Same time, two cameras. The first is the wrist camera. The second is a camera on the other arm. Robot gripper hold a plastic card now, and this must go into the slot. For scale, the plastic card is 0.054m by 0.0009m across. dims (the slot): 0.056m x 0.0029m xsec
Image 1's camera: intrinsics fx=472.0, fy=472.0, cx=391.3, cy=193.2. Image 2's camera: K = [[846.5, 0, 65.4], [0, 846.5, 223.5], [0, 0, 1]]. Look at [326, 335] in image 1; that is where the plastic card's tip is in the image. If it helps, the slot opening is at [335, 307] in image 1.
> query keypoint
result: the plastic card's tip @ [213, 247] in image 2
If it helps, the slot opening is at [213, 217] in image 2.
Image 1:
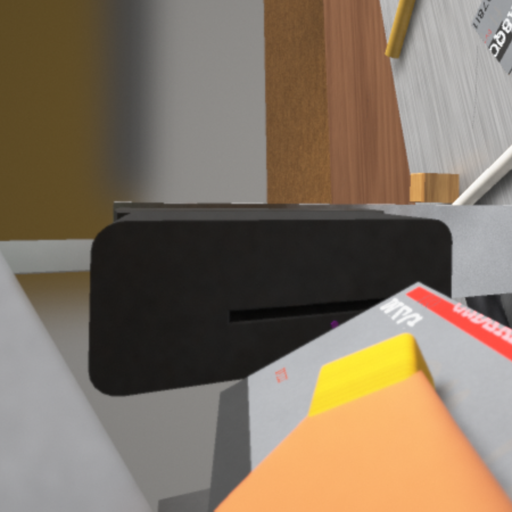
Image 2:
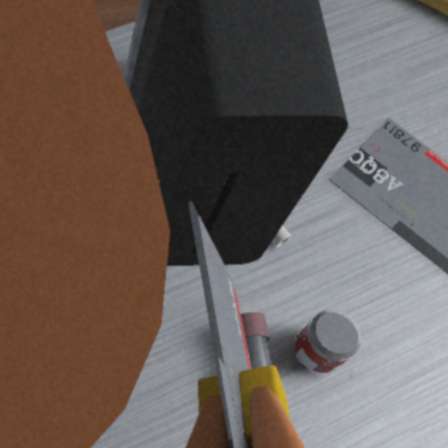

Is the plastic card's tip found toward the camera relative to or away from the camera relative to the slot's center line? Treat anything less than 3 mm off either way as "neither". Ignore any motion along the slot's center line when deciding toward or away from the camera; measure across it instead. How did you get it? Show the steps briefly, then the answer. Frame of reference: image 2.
Image 2: tip at [213, 247], slot at [213, 217]
Image 1: tip at [326, 335], slot at [335, 307]
Let g be the gap along the axis, d the offset away from image 2's camera, and s the offset to the right in image 2
s ≈ -1.2 mm
In image 2 it looks 8.8 mm out along the axis: 0.9 g + 0.43 d = 8.8
In image 1 it looks 6.5 mm across the axis (down is positive): -0.8 d - 0.6 s = 6.5
Solving: g = 13.2 mm, d = -7.2 mm
=> toward
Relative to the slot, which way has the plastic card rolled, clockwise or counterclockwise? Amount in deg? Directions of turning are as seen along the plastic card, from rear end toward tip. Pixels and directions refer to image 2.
counterclockwise, 26°
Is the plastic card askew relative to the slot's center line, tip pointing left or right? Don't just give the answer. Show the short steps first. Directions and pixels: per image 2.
Tip at [213, 247]
30 mm back along its center line: [230, 336]
If it were straight, that would be at [226, 341]
The difference has a component of 3.8 px right
At about 3.54 px/mm, that's 3.8 / 3.54 = 1.1 mm
Its rear end leans asin(1.1 / 30) = 2° that way, so its tip points left
=> left
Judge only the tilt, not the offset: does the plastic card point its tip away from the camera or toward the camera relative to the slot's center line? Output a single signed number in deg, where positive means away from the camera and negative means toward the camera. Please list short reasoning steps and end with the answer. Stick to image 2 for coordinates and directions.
If it were straight, the plastic card would be seen about 66° from end-on
It's seen about 59° from end-on
Its rear end leans 66 - 59 = 7° toward the camera, so its tip points away from the camera
=> 7
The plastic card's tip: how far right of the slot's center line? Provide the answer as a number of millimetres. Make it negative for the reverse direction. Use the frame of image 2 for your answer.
-1.2
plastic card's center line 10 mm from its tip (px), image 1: [333, 347]
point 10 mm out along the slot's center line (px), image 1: [347, 316]
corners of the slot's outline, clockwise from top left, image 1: [229, 311], [423, 295], [422, 304], [229, 323]
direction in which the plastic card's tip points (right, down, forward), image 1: [-0.30, 0.00, 0.95]
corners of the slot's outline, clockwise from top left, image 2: [230, 174], [239, 174], [199, 254], [191, 254]
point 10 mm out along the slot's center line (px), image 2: [217, 246]
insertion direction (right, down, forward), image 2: [-0.05, -0.90, 0.44]
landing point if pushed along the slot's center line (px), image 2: [208, 208]
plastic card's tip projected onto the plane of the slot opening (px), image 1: [311, 321]
